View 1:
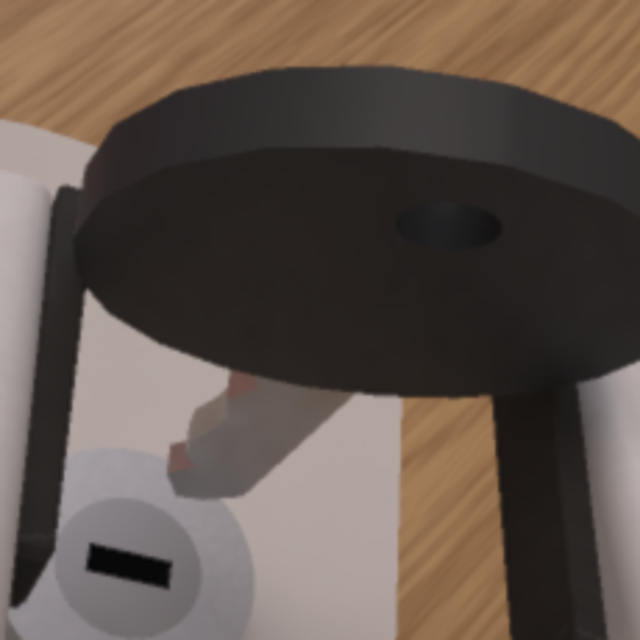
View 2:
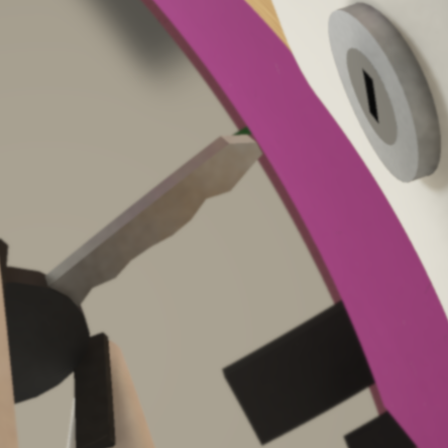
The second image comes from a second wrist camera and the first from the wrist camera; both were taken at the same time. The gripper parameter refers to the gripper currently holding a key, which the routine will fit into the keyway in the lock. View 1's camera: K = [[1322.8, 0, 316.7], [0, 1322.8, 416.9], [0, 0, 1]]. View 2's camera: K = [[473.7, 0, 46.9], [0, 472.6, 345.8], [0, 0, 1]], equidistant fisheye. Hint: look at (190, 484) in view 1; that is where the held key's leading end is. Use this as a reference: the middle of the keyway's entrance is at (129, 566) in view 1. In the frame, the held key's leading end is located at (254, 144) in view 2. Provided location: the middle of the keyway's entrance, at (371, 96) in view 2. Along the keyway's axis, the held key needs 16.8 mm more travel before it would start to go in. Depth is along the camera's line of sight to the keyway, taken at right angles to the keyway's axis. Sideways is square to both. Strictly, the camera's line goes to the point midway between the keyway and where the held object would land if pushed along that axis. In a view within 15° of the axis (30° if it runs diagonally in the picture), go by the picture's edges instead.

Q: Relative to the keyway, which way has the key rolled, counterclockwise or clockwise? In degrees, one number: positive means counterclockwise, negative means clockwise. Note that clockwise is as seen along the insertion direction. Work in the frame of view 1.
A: 3
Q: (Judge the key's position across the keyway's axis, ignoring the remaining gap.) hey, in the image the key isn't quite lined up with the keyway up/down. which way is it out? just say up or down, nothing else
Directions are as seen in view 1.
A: down
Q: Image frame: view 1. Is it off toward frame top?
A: No
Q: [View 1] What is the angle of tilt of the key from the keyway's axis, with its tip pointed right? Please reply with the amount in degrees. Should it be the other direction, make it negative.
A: 6
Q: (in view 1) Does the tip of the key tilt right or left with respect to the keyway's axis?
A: Right
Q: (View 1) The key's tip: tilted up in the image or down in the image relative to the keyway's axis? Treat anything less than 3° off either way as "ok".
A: Up
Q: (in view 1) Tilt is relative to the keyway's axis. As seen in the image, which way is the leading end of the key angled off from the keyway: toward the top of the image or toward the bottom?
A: top
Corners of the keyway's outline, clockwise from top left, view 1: (89, 542), (172, 561), (168, 590), (84, 571)
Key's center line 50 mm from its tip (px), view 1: (433, 208)
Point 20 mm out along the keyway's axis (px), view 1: (205, 457)
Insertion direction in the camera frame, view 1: [-0.39, 0.48, 0.79]
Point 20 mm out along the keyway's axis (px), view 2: (230, 150)
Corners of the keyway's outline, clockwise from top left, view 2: (362, 67), (373, 79), (379, 124), (369, 112)
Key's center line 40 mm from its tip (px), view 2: (17, 330)
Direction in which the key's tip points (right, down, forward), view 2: [0.73, -0.55, -0.40]
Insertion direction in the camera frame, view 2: [0.82, -0.30, -0.49]
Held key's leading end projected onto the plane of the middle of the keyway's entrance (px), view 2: (373, 99)
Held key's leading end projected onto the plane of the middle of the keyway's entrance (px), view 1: (128, 573)
